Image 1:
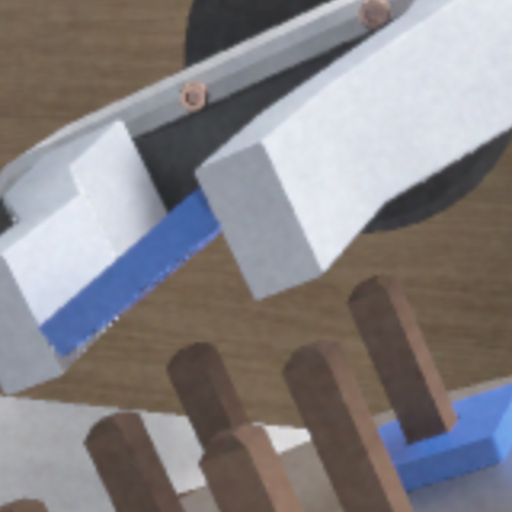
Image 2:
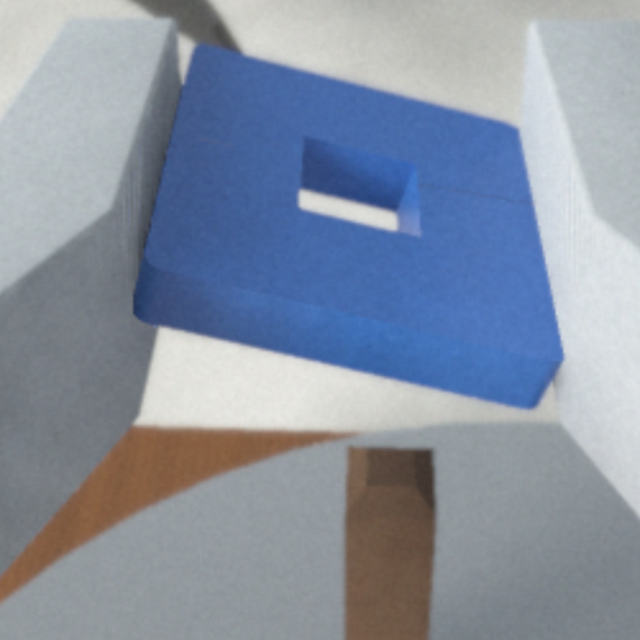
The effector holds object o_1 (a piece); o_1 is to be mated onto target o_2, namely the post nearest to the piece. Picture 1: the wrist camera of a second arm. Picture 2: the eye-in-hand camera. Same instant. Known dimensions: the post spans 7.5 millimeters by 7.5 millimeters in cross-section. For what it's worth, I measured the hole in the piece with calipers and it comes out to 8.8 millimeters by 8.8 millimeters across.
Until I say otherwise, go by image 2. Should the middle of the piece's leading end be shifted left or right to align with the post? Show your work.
Leading end at [340, 235], post at [391, 467]
Gap along the axis ≈ 23.1 mm
Pushed straight on, it lands at [340, 450]
Its miss has a component of 50.8 px left
Scale that way ≈ 11.89 px/mm
Offset = 50.8 / 11.89 = 4.3 mm
Final answer: right
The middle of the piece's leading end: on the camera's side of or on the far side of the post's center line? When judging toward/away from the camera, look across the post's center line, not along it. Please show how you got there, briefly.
Image 2: leading end at [340, 235], post at [391, 467]
Image 1: leading end at [176, 266], post at [226, 433]
Let g be the gap along the axis, d the offset away from image 2's camera, and s the offset to the right in image 2
s ≈ -4.3 mm
In image 2 it looks 16.4 mm out along the axis: 0.66 g + 0.75 d + 0.02 s = 16.4
In image 1 it looks 21.9 mm out along the axis: 0.98 g - 0.18 d + 0.09 s = 21.9
Solving: g = 23.1 mm, d = 1.7 mm
Final answer: far side
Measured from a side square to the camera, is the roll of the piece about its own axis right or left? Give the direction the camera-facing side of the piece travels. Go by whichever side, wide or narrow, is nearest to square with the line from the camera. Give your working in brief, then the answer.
Across its leading end, its midline runs from [156, 191] to [518, 278]
Square to the camera, that would run from [166, 169] to [518, 304]
So it's rolled about 12° right
Final answer: right
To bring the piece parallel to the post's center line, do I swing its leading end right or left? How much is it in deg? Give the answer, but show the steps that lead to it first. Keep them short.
Leading end at [340, 235]
10 mm back along its center line: [381, 128]
If it were straight, that would be at [341, 123]
The difference has a component of 40.4 px right
At about 14.3 px/mm, that's 40.4 / 14.3 = 2.8 mm
Its rear end leans asin(2.8 / 10) = 16° that way, so its leading end points left
Final answer: 16° right
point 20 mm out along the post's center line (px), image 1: [163, 295]
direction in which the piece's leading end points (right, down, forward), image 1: [0.63, 0.77, 0.03]
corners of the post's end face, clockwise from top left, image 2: [367, 448], [414, 449], [415, 487], [366, 485]
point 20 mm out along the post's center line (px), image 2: [397, 284]
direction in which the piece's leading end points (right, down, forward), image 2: [-0.27, 0.80, 0.54]
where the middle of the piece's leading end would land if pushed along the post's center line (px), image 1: [249, 428]
